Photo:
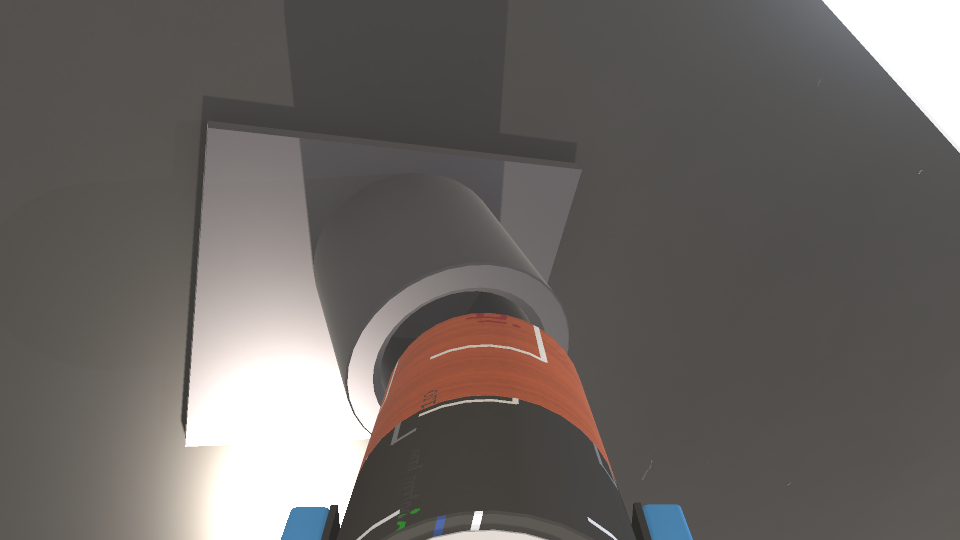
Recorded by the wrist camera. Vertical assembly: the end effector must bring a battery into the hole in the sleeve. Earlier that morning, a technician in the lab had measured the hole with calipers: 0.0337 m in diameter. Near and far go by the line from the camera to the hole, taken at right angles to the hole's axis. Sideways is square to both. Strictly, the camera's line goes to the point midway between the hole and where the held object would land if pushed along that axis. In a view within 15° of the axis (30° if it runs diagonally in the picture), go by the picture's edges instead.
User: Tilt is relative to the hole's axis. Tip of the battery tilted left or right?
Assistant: Right
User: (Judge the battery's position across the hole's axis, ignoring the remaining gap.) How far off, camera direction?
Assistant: 14.1 mm too close to the camera.
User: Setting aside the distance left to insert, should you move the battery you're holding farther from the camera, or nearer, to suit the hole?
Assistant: Farther
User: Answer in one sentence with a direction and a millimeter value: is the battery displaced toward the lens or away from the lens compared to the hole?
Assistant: It is displaced 14.1 mm toward the lens.
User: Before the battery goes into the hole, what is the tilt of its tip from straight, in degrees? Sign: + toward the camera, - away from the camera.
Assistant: -24°
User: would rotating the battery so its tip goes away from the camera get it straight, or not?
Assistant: no
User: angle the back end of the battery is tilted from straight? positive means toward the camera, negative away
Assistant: +24°
